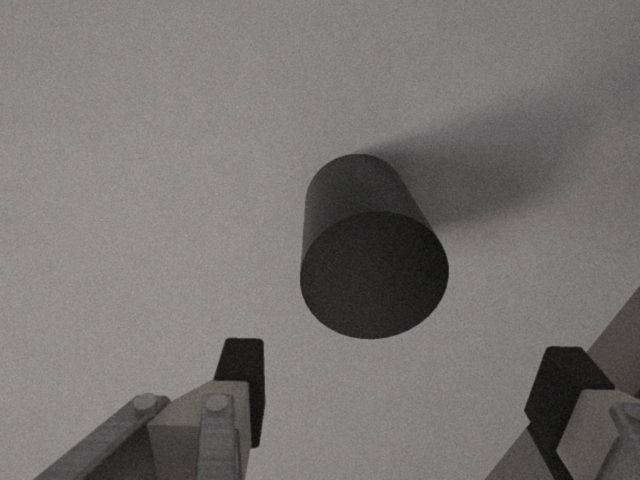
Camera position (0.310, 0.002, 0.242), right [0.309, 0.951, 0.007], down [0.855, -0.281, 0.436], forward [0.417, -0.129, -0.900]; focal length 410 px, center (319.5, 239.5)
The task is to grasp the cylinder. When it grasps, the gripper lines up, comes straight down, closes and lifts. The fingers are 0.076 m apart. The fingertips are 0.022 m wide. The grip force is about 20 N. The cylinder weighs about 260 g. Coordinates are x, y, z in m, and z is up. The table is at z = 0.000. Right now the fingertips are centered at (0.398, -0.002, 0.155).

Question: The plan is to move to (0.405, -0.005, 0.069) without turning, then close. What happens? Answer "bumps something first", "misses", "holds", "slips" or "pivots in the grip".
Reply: holds
